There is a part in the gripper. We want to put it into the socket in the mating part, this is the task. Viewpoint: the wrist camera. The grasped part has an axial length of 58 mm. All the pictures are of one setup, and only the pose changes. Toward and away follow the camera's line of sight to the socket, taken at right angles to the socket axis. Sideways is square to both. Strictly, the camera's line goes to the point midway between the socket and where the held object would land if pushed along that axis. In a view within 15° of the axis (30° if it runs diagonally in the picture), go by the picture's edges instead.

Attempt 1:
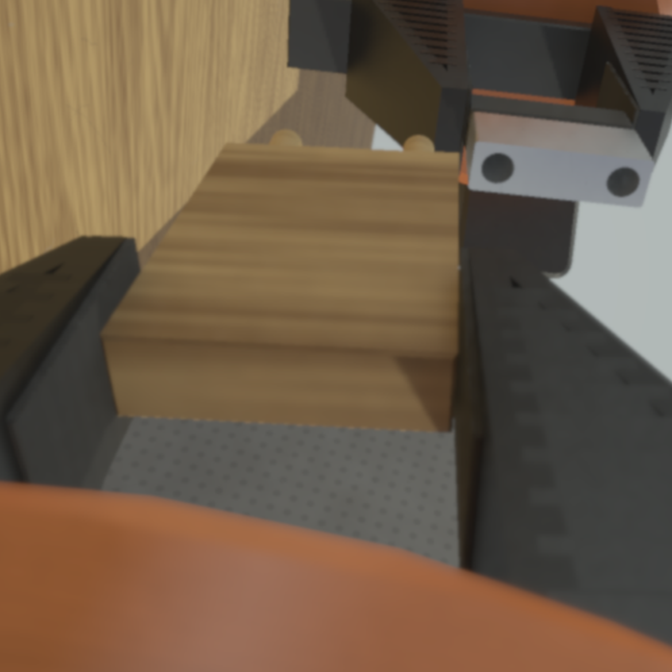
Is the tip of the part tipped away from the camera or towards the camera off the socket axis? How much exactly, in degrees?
0°
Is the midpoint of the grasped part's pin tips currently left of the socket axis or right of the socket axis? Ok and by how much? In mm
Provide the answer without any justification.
left, 32 mm
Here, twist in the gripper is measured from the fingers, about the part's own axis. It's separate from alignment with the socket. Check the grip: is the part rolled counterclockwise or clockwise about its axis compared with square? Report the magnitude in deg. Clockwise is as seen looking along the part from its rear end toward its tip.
0°
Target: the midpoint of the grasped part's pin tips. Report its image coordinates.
(353, 145)
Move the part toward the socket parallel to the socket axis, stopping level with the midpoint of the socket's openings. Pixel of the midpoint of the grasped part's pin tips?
(353, 141)
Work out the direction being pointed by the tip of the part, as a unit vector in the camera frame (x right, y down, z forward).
[0.04, -0.51, 0.86]
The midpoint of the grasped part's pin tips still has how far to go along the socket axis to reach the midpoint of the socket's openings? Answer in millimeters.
2 mm

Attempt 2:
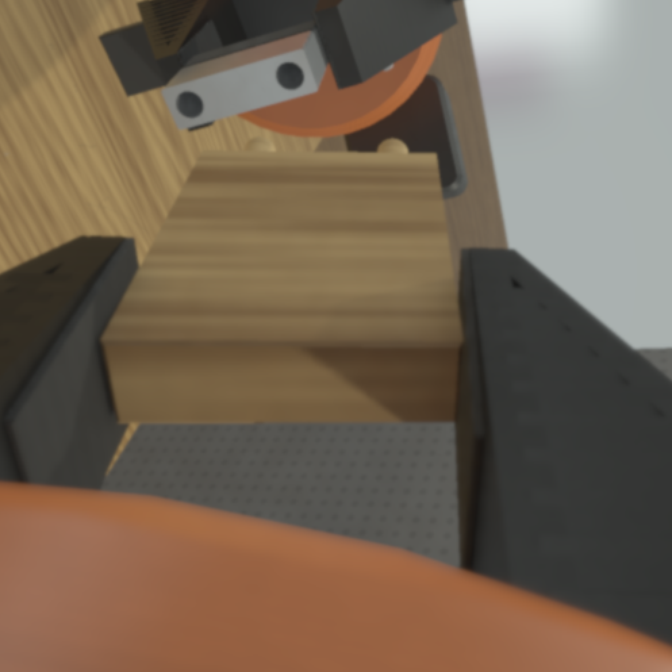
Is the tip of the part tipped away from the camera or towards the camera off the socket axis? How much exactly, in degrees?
away, 2°
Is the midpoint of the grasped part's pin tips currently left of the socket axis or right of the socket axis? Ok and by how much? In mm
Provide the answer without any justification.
right, 17 mm
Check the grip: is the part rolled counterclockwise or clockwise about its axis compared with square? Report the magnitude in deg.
0°
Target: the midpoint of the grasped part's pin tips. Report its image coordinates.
(326, 150)
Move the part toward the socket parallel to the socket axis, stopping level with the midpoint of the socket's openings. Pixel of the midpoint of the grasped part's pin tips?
(346, 89)
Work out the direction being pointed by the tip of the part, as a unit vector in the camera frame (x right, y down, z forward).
[-0.04, -0.50, 0.87]
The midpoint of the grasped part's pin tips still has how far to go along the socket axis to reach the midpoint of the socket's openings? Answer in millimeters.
29 mm

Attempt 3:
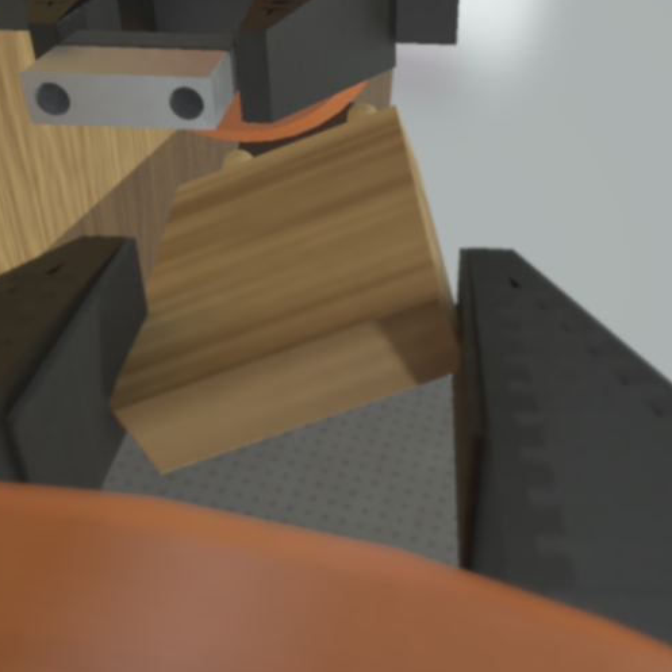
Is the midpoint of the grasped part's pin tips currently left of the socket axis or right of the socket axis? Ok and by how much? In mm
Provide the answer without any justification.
right, 25 mm
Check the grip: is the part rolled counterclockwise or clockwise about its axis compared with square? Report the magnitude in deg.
counterclockwise, 21°
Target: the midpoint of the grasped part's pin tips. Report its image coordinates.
(300, 139)
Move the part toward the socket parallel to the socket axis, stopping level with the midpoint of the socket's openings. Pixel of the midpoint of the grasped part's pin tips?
(302, 135)
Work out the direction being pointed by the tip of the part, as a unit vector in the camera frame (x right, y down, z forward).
[-0.11, -0.53, 0.84]
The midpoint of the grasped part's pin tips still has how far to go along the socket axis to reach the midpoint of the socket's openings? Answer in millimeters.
2 mm

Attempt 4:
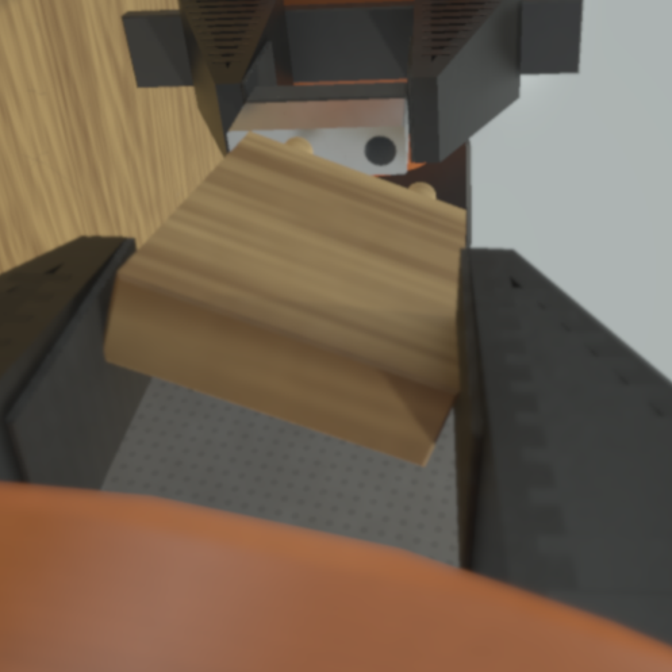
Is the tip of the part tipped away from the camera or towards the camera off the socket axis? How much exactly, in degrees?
away, 5°
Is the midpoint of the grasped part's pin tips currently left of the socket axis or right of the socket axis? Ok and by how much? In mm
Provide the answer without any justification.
right, 7 mm
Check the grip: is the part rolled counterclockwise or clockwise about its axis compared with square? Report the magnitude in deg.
clockwise, 18°
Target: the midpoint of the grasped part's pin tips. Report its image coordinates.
(360, 173)
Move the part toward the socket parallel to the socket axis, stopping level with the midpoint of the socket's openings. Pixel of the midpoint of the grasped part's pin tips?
(362, 158)
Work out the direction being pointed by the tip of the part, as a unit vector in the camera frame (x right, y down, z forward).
[0.06, -0.43, 0.90]
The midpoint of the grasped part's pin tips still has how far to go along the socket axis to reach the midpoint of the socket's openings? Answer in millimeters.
6 mm

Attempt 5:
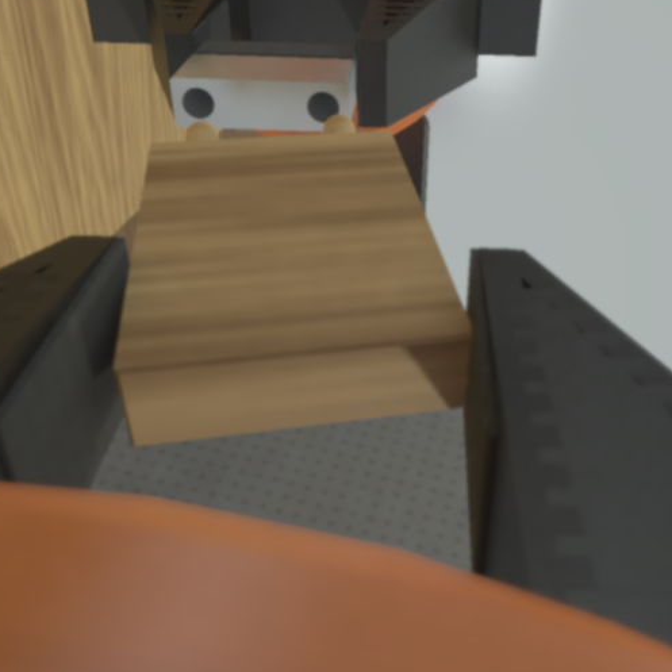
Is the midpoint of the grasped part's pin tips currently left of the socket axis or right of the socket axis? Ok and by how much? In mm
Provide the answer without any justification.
right, 3 mm
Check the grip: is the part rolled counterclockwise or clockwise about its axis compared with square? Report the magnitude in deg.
0°
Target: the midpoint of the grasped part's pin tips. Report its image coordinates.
(271, 130)
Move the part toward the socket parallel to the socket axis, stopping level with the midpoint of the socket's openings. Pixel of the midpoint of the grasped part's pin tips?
(282, 106)
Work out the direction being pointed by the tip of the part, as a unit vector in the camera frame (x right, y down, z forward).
[-0.20, -0.55, 0.81]
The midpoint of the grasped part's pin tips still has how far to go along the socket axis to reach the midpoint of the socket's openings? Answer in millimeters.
10 mm

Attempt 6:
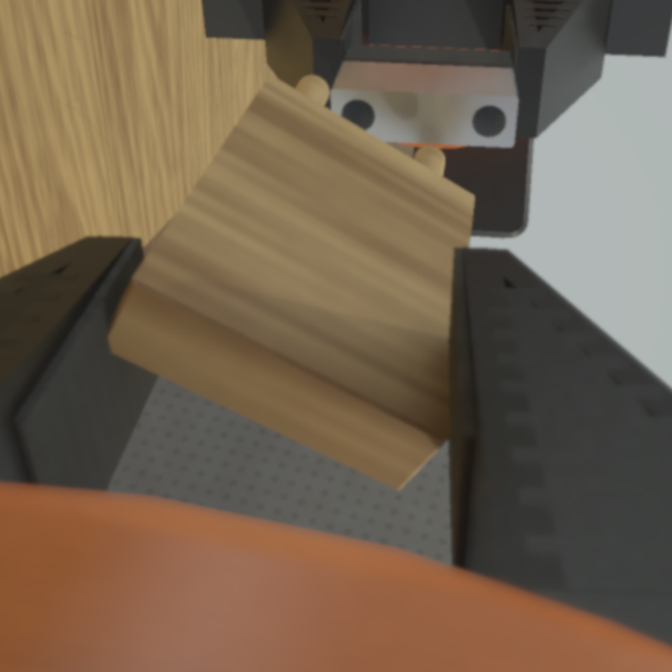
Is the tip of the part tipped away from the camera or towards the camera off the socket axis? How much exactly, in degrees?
towards, 4°
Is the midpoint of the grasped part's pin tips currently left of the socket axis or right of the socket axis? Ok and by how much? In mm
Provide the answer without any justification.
left, 7 mm
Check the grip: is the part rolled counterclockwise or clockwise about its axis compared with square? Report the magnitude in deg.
clockwise, 29°
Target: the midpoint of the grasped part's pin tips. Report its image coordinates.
(373, 124)
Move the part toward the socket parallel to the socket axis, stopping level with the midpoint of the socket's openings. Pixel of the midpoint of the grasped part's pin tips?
(375, 116)
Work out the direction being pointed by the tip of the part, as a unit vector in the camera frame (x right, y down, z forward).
[0.11, -0.58, 0.81]
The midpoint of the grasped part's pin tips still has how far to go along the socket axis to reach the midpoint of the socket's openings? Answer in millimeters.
3 mm

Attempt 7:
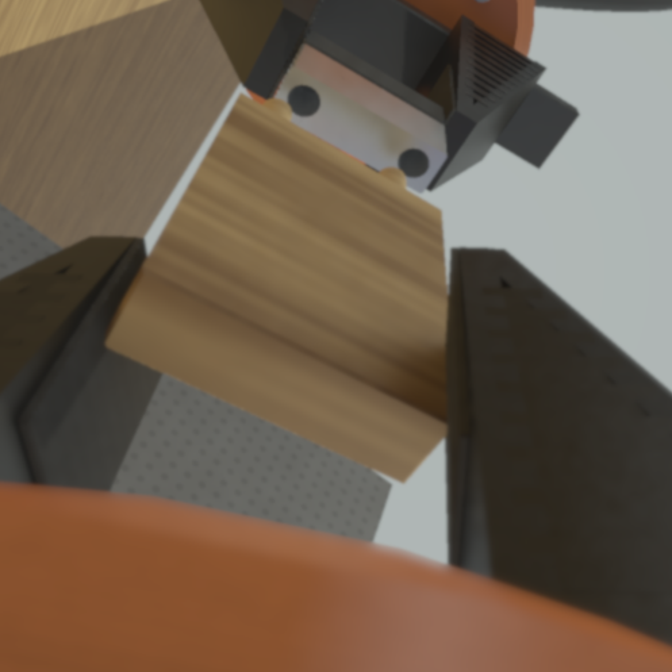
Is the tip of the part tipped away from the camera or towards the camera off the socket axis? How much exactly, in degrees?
0°
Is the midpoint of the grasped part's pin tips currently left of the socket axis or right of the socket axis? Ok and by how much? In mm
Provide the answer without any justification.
left, 3 mm
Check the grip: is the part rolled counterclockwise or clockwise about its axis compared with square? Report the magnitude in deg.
clockwise, 31°
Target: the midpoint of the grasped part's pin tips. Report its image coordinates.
(335, 146)
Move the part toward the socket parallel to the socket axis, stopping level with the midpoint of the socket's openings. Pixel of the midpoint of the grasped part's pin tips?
(339, 130)
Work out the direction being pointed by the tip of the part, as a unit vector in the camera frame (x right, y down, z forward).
[-0.01, -0.51, 0.86]
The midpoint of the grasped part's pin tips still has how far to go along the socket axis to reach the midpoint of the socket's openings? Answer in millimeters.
7 mm
